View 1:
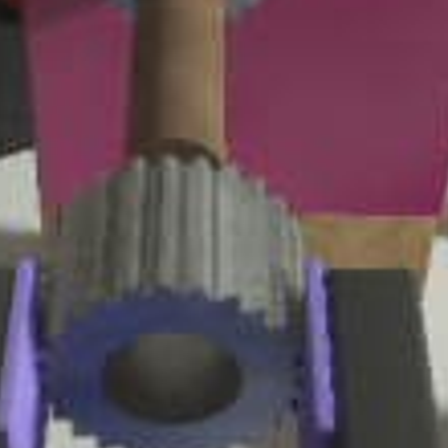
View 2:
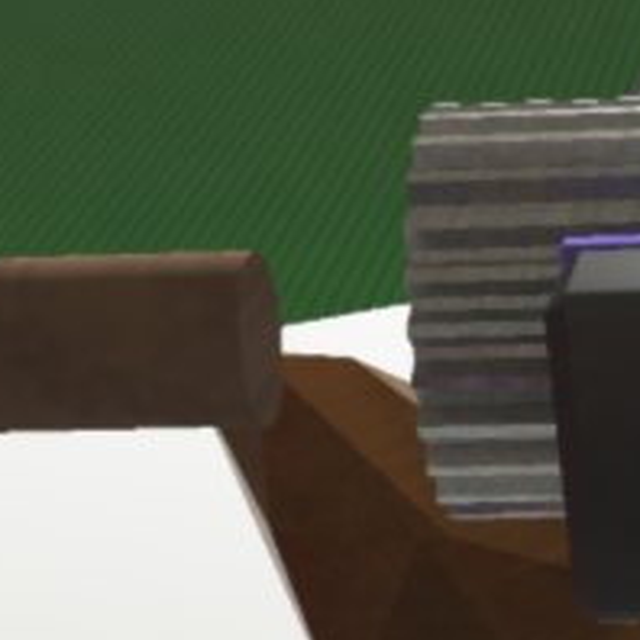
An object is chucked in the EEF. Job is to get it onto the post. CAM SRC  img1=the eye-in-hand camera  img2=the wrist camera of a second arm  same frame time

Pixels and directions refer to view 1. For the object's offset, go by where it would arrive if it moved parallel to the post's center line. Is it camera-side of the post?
Yes.
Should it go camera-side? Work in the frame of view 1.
No.
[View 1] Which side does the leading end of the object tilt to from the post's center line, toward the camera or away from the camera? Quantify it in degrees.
0°
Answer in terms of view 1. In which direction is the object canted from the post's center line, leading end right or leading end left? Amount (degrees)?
0°
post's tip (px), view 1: (173, 177)
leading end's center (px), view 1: (175, 250)
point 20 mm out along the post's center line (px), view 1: (170, 304)
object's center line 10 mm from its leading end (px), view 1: (173, 318)
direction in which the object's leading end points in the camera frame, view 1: [0.00, -0.70, 0.71]
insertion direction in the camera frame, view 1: [0.00, -0.70, 0.71]
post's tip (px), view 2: (261, 339)
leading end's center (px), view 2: (446, 315)
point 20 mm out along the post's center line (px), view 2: (547, 331)
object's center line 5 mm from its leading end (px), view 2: (518, 313)
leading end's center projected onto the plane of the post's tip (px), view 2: (260, 321)
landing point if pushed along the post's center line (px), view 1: (177, 170)
